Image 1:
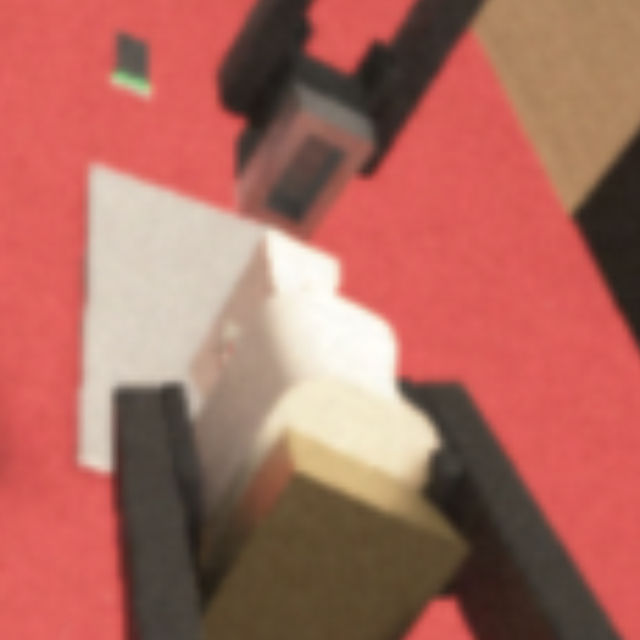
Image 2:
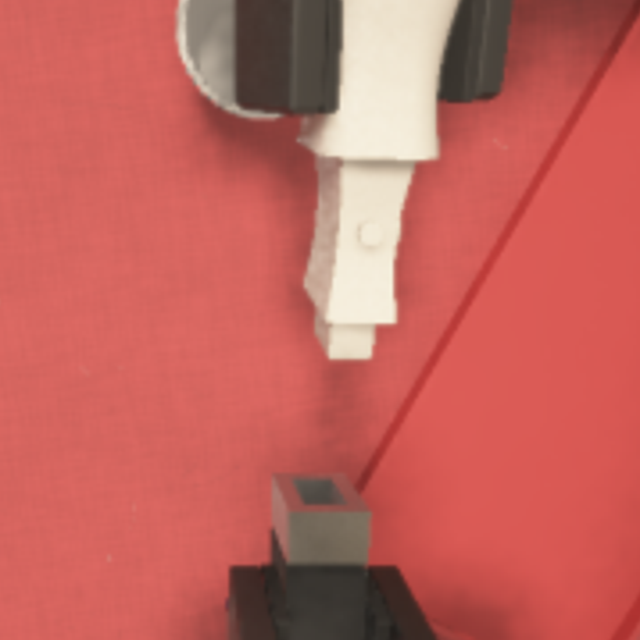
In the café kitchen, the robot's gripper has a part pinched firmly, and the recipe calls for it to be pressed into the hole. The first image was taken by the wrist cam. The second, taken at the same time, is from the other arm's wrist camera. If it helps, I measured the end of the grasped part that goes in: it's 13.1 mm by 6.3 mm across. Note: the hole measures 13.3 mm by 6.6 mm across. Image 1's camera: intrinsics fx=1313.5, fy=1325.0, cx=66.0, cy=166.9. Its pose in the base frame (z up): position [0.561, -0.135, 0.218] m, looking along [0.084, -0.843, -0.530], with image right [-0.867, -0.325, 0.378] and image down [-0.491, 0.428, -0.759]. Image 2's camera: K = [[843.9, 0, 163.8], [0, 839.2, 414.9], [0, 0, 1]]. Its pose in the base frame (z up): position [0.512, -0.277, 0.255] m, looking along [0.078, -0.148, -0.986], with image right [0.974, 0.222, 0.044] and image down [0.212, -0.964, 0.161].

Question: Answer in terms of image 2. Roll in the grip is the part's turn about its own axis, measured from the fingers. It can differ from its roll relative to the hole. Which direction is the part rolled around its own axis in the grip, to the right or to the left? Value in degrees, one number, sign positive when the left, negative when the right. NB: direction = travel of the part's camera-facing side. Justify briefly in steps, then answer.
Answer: Across its leading end, its midline runs from (321, 345) to (360, 345)
Square in the fingers, that would run from (325, 348) to (356, 343)
So it's rolled about 27° to the left
So: 27
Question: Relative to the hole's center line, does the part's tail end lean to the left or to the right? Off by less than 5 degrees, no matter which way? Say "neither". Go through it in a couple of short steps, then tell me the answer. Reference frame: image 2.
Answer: Leading end at (341, 345)
30 mm back along its center line: (362, 145)
If it were straight, that would be at (350, 145)
The difference has a component of 11.2 px to the right
At about 7.05 px/mm, that's 11.2 / 7.05 = 1.6 mm
Its tail end leans asin(1.6 / 30) = 3° that way, so its leading end points to the left
So: neither
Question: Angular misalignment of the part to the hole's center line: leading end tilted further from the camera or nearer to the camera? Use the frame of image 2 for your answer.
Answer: further
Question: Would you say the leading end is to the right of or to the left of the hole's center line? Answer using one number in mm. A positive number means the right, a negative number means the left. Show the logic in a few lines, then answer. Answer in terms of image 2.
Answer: Leading end at (341, 345), hole at (318, 491)
Gap along the axis ≈ 21.3 mm
Pushed straight in, it lands at (334, 475)
Its miss has a component of 15.8 px to the right
Scale that way ≈ 6.48 px/mm
Offset = 15.8 / 6.48 = 2.4 mm
So: 2.4
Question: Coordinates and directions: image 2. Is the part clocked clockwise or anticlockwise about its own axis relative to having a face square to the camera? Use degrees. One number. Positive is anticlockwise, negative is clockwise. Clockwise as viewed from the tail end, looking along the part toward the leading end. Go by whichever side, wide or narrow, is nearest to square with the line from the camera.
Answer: 13
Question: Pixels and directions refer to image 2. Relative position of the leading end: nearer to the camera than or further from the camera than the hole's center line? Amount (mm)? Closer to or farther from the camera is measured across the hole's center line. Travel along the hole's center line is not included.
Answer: further, 8.7 mm
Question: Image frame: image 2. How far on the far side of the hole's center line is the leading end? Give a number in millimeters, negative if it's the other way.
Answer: 8.7
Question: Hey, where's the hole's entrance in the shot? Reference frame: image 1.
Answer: (304, 179)
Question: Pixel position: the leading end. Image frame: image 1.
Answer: (254, 295)
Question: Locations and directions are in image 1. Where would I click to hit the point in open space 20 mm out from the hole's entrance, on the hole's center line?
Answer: (313, 256)
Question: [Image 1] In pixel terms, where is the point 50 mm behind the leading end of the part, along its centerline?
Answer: (306, 521)
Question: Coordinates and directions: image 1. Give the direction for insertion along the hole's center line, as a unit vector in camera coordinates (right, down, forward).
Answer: [0.10, -0.48, 0.87]
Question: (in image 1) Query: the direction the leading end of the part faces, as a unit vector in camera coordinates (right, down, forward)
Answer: [0.04, -0.33, 0.94]
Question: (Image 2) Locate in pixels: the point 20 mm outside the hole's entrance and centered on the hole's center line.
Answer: (323, 362)
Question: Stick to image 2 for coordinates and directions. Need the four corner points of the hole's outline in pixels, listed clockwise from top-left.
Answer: (290, 478), (331, 478), (349, 505), (303, 505)
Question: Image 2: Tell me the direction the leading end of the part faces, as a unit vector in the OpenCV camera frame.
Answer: [-0.02, 0.92, 0.39]
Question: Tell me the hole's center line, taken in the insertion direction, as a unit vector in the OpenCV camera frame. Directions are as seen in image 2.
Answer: [0.00, 0.97, 0.23]
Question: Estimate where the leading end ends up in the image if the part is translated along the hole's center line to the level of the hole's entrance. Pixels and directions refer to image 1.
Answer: (250, 211)
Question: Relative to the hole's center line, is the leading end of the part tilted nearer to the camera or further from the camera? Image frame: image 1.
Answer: further
